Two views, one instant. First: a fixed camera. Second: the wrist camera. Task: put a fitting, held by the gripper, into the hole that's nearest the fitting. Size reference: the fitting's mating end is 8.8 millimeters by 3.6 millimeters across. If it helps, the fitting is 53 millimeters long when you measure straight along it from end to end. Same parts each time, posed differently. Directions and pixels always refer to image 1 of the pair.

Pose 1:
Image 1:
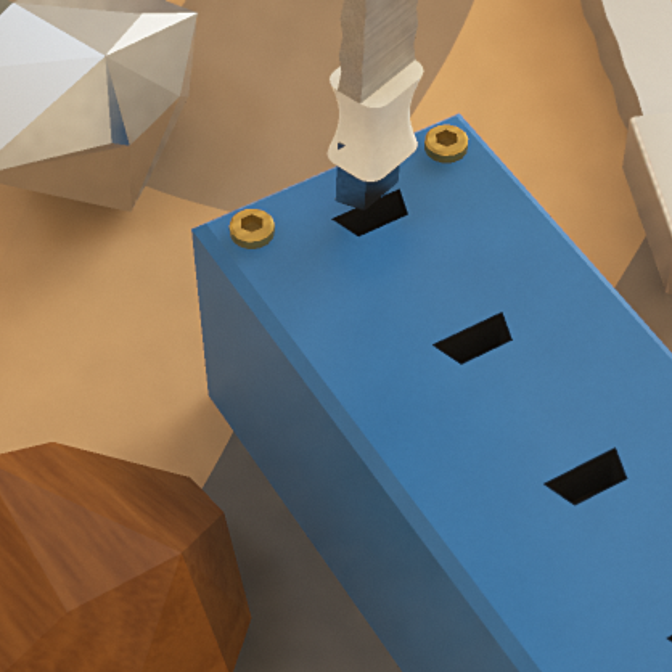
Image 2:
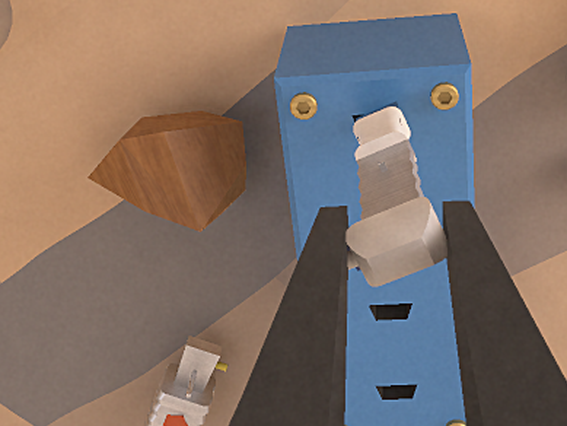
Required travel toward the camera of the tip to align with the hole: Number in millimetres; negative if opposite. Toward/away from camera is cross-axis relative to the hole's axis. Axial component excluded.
2.2

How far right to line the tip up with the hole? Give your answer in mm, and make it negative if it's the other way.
0.6

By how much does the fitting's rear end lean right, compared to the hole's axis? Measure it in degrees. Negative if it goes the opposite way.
2.2

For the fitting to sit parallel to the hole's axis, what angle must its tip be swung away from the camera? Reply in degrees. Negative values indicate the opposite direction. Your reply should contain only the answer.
1.6

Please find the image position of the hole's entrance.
(374, 214)

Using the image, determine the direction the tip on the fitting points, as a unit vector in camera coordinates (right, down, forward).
[-0.03, 0.60, 0.80]

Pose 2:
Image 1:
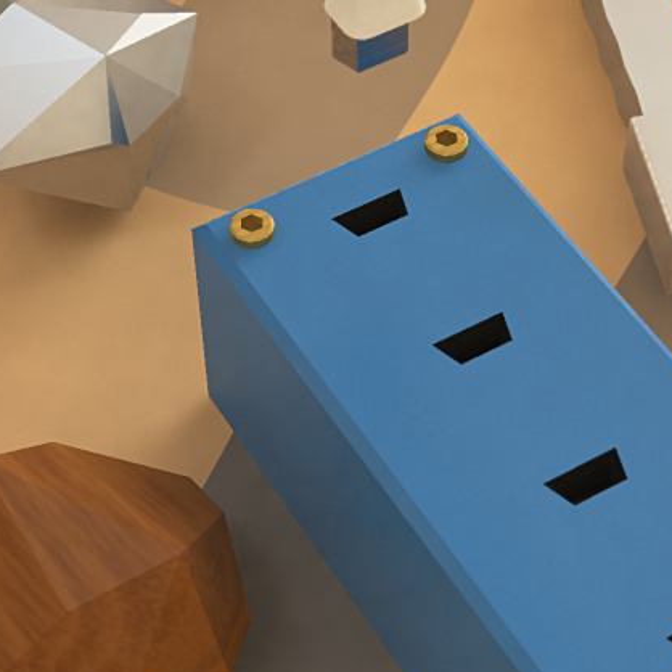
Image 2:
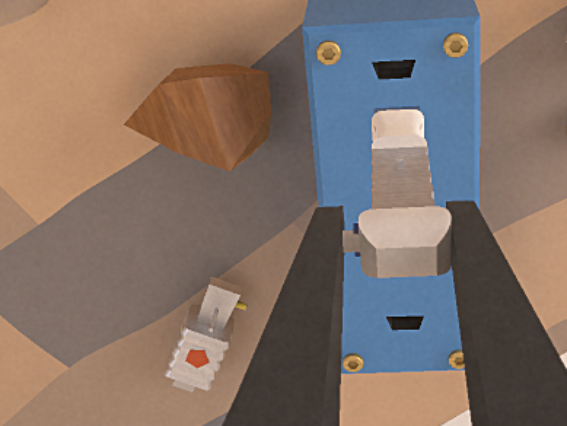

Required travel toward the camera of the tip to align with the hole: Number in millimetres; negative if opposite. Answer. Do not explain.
0.2

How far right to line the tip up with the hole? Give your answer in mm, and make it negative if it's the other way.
0.1

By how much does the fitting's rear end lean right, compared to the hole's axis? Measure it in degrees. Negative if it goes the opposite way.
0.0

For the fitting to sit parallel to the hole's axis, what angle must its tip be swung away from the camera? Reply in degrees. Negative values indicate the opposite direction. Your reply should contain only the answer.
0.0

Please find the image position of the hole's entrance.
(374, 214)

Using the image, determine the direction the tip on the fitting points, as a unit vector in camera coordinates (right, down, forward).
[0.01, 0.58, 0.82]
